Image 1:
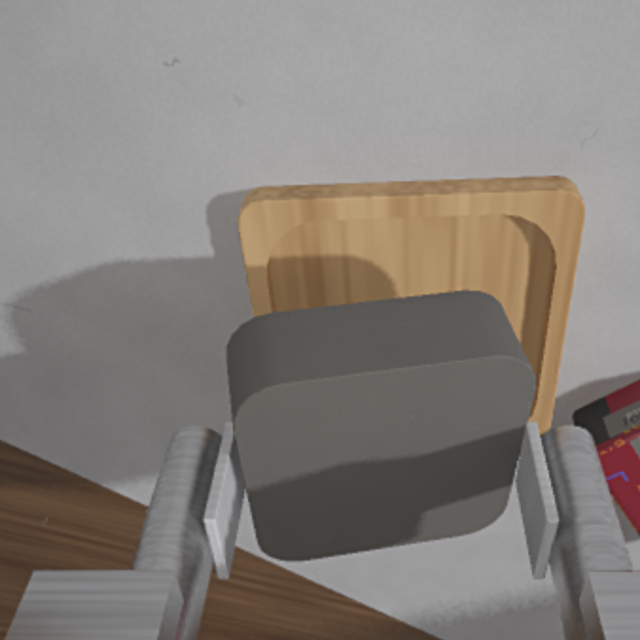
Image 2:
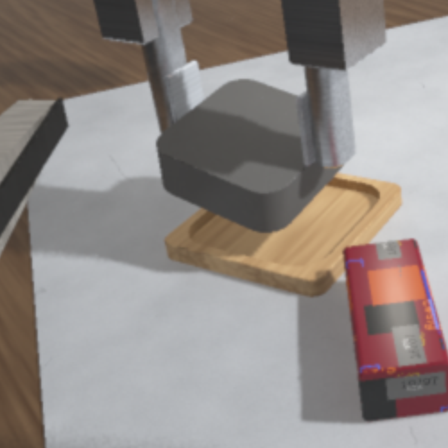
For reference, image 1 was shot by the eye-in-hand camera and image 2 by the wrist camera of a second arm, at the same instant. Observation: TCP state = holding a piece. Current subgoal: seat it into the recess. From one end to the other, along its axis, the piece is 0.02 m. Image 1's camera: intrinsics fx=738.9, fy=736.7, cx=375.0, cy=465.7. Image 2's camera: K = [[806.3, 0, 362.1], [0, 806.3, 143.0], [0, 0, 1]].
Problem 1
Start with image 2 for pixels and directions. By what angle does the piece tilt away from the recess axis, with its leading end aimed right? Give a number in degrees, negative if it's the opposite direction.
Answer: -4
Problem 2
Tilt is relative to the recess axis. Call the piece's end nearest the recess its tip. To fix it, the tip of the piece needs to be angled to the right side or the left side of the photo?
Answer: It needs to be angled to the right side.
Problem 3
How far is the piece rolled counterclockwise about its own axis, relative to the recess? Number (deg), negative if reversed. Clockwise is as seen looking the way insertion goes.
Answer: -2
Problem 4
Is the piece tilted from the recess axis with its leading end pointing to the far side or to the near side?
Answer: Far side
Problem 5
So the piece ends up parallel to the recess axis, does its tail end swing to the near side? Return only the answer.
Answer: No
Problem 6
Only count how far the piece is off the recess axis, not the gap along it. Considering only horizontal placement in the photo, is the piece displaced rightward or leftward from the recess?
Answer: It's displaced leftward.
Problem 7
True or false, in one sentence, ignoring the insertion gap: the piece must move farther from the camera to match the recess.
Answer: False, it must not move farther from the camera.
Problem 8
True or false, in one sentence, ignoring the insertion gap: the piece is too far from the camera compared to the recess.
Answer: True, it is too far from the camera.
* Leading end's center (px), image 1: (369, 404)
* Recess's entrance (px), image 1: (411, 344)
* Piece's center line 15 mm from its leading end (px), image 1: (381, 453)
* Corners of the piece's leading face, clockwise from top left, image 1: (218, 318), (512, 283), (478, 467), (254, 500)
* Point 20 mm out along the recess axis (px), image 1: (413, 395)
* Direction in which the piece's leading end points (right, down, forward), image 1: [-0.19, -0.76, 0.62]
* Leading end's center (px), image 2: (255, 170)
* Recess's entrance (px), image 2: (286, 212)
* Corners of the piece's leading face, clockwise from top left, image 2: (151, 186), (240, 111), (354, 155), (275, 241)
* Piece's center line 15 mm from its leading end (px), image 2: (253, 141)
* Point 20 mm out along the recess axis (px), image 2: (280, 169)
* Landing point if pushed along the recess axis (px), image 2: (262, 210)
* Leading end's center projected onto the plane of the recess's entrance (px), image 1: (369, 354)
